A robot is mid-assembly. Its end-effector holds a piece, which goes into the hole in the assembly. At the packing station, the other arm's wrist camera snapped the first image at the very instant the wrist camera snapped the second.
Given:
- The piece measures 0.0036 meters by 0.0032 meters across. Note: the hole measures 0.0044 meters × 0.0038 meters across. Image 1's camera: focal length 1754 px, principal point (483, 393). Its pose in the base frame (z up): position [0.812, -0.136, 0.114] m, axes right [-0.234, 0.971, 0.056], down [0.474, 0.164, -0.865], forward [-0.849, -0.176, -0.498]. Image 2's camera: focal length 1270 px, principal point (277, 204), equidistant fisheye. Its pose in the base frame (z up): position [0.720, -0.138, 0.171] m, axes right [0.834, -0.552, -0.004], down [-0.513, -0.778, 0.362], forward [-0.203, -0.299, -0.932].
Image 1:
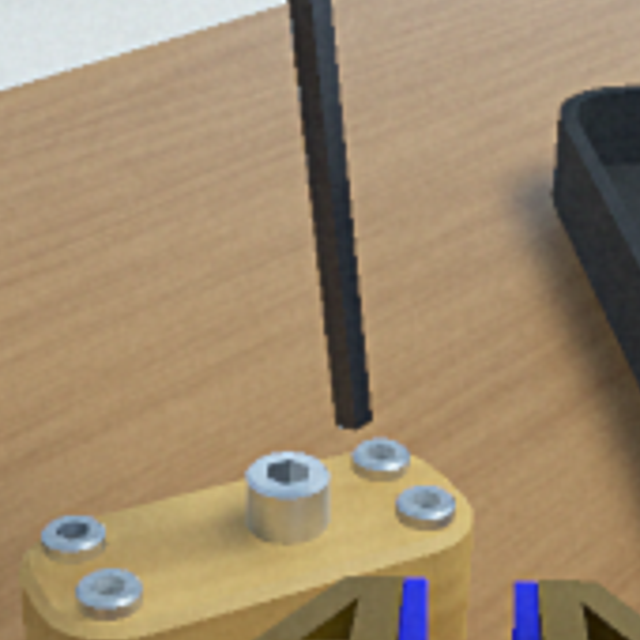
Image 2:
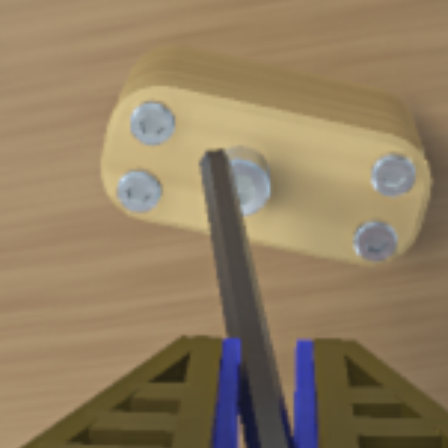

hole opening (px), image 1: (287, 471)
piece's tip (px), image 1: (353, 420)
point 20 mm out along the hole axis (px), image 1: (287, 271)
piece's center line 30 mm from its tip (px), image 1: (319, 99)
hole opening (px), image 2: (238, 189)
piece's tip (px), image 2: (214, 161)
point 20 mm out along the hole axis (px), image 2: (232, 255)
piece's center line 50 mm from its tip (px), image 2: (258, 387)
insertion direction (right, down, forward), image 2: [0.00, -0.36, 0.93]
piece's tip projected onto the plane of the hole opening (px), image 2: (218, 141)
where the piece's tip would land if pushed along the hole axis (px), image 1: (351, 492)

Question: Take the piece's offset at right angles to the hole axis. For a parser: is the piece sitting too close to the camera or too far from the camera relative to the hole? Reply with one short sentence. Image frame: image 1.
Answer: It is too close to the camera.

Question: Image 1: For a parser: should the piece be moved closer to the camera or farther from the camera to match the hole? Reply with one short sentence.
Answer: It should be moved farther from the camera.

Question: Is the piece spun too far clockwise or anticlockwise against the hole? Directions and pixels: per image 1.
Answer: anticlockwise

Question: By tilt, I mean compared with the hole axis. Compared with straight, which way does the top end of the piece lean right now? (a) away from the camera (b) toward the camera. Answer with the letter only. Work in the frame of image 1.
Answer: b

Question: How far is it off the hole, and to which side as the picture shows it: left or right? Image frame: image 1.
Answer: 5.7 mm to the right

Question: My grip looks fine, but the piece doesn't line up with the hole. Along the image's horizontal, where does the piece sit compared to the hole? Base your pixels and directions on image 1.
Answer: To the right of it.

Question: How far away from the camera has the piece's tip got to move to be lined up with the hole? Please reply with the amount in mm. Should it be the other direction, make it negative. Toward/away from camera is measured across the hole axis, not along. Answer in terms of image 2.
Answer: 5.8

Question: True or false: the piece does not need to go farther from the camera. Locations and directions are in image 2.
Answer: False
